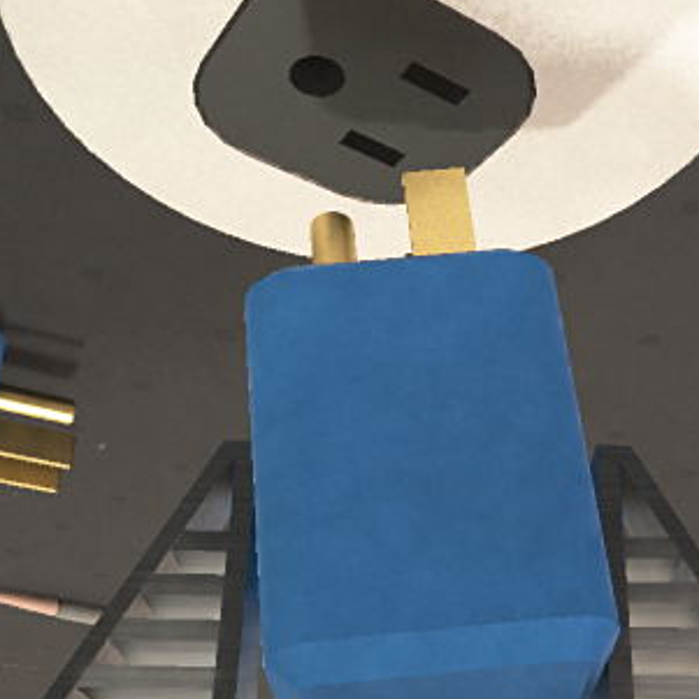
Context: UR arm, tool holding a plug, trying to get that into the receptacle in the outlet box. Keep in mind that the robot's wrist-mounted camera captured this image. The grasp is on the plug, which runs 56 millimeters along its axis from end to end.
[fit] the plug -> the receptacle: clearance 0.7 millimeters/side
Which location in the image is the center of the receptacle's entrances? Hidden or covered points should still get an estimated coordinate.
(363, 99)

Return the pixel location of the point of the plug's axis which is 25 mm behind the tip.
(408, 415)

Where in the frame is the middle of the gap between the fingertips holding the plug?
(427, 459)

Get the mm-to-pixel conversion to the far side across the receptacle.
6.5

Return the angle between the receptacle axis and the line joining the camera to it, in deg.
48°

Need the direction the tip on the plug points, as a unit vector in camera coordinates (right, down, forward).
[-0.10, -0.90, 0.42]

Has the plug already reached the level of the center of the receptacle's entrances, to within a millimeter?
No

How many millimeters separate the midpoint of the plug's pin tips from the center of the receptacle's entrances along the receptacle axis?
13.4 mm

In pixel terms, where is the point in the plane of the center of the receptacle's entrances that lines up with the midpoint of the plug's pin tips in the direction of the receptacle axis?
(388, 118)

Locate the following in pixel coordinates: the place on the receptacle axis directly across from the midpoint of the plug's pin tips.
(359, 200)

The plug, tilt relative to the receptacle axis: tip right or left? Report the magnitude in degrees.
Left, 7°

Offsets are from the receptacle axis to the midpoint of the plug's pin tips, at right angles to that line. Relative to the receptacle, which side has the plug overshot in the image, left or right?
Right

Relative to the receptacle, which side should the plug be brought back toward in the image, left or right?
Left

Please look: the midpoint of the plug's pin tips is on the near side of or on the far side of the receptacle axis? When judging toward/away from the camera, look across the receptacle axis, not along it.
Far side

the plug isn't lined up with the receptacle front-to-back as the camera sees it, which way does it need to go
forward, toward the camera

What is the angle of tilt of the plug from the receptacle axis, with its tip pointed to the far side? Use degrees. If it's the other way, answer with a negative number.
5

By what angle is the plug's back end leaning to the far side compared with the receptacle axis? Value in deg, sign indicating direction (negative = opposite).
-5

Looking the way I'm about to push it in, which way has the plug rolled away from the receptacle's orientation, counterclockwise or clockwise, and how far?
Counterclockwise, 34°.
